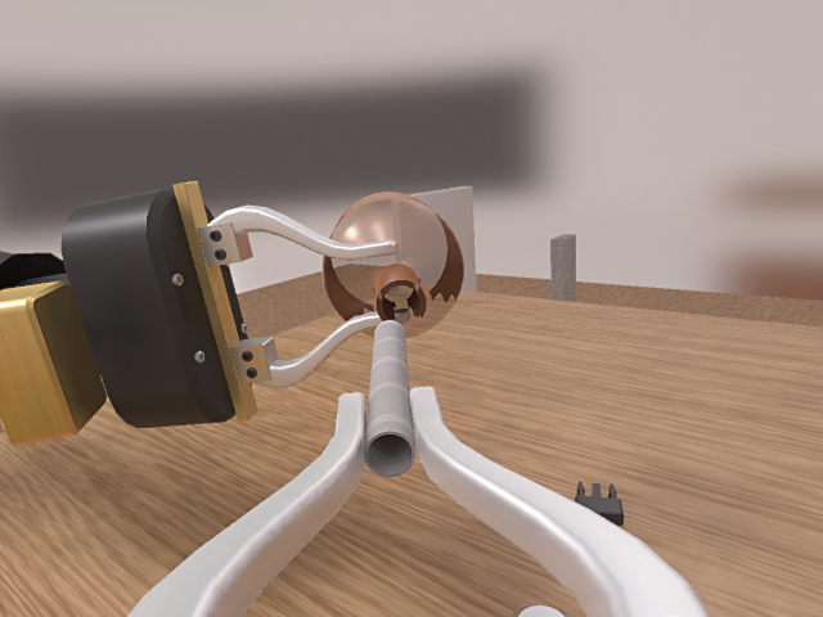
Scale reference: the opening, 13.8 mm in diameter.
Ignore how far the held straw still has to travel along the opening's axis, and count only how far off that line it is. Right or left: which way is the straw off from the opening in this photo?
It's off to the left.
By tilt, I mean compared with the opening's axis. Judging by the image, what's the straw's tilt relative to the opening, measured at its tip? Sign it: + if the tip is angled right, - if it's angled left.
2.2°
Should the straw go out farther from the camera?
No
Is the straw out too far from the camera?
Yes
